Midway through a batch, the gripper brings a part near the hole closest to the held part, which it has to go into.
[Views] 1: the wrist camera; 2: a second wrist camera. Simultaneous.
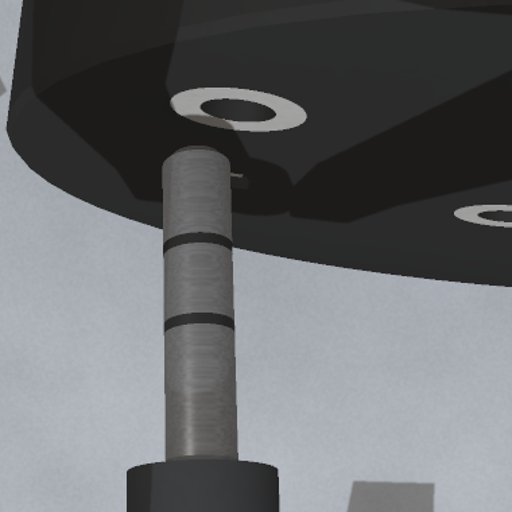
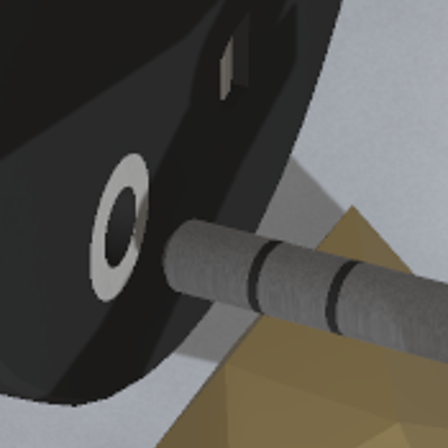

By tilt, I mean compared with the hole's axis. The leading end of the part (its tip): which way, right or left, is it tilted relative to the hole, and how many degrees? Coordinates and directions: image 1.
Left, 8.4°
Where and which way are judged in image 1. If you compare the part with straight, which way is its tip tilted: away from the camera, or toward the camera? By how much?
Away from the camera, 14.7 degrees
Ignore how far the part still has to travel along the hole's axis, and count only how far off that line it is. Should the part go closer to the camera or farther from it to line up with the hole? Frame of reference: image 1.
Closer
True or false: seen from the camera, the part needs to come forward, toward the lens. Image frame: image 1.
True
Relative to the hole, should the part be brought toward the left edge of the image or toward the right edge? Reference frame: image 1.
It should be brought toward the right edge.
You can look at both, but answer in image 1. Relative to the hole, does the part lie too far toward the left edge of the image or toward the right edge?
It lies too far toward the left edge.
